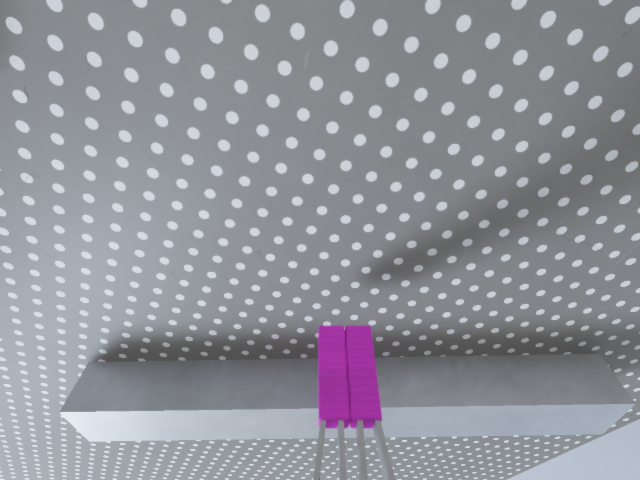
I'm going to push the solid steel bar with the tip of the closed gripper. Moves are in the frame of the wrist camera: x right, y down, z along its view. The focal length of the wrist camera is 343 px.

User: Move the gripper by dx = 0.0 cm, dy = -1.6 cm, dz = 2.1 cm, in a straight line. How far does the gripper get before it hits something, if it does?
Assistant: About 1.6 cm

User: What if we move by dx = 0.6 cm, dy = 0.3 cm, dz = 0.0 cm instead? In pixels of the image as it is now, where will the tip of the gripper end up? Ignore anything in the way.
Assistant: [358, 337]

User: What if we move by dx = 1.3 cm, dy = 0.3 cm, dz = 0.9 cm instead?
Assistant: [373, 332]

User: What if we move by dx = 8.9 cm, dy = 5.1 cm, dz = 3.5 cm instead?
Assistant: [520, 415]

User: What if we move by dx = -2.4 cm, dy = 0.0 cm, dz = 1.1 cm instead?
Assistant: [285, 324]
